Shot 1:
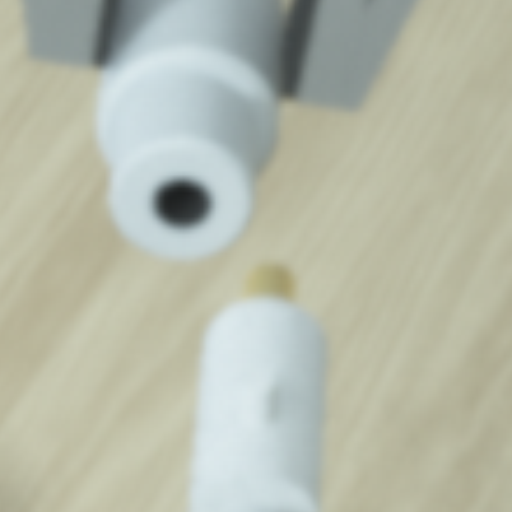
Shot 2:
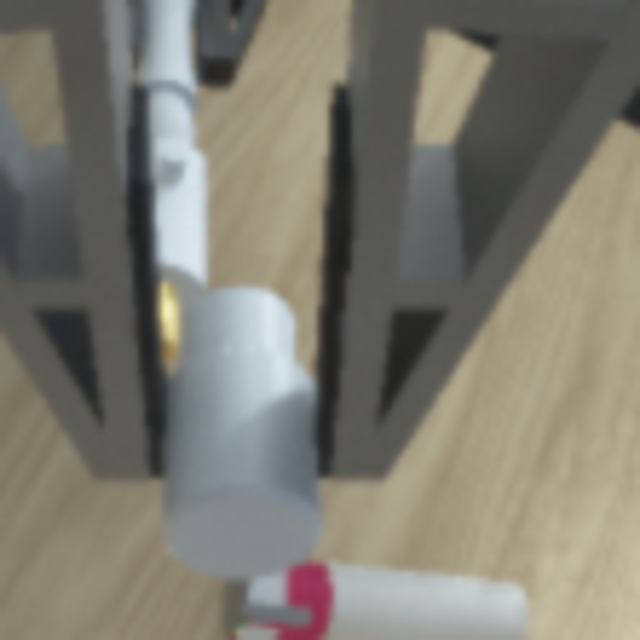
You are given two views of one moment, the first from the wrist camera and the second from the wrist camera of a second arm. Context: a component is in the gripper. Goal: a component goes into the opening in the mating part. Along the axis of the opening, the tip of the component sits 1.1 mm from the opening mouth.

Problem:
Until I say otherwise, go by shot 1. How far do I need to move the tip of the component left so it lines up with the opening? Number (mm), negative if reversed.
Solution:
6.5
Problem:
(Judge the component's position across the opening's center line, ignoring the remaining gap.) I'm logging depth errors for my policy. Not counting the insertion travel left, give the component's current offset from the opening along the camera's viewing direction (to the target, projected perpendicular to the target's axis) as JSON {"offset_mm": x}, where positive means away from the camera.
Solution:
{"offset_mm": 5.6}
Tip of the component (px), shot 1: x=270, y=283
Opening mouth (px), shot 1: x=182, y=203
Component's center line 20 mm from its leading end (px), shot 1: x=257, y=474
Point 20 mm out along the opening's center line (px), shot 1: x=166, y=392
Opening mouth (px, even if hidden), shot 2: x=236, y=322
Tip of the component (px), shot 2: x=157, y=350
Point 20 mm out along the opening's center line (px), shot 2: x=232, y=172
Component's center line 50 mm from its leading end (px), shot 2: x=168, y=20
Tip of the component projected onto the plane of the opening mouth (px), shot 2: x=157, y=359
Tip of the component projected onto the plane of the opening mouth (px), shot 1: x=270, y=274
